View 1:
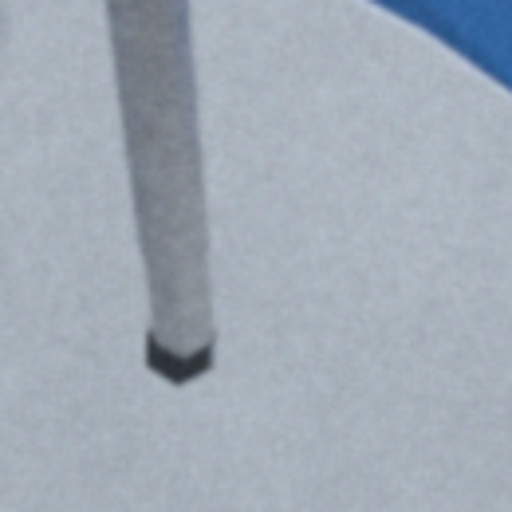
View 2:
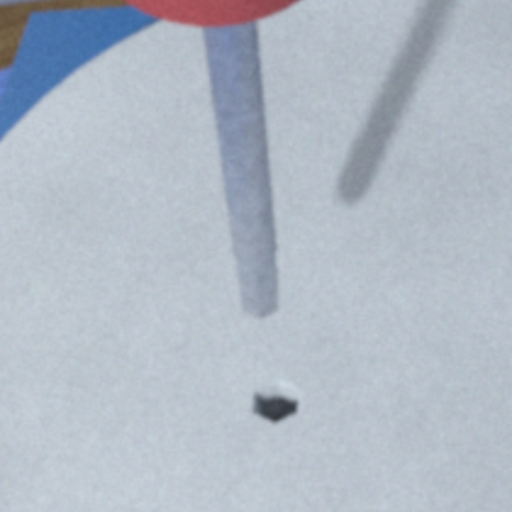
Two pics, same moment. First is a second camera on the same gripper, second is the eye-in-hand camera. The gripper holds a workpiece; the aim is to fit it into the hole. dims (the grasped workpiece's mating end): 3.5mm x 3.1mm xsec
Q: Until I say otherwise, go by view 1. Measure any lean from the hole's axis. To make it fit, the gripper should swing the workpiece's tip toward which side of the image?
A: Left
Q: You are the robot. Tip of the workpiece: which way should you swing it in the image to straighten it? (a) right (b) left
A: b
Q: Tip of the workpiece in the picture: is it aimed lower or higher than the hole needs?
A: lower
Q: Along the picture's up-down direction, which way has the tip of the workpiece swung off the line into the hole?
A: Downward
